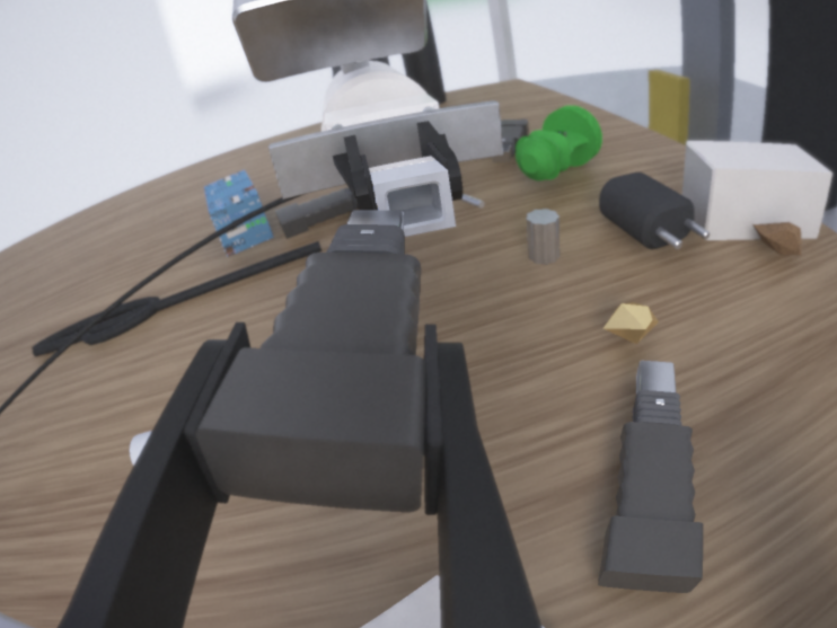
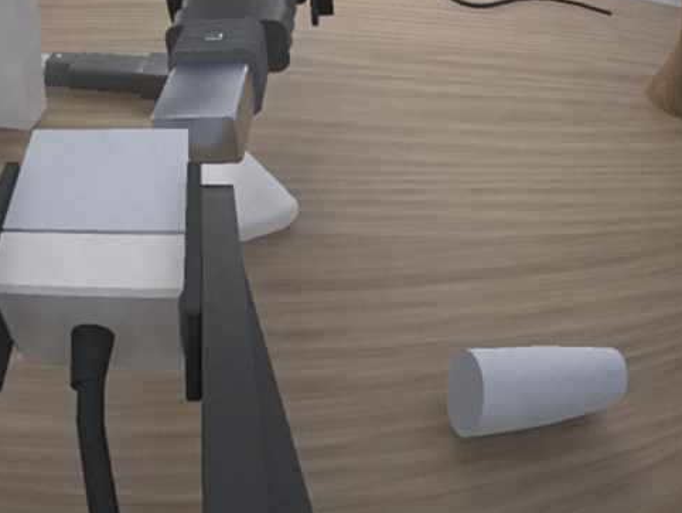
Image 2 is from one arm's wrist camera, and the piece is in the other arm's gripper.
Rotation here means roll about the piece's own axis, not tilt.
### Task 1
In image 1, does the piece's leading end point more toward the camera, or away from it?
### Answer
away
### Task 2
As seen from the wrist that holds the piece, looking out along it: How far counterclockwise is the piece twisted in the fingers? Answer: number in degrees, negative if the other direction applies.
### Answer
0
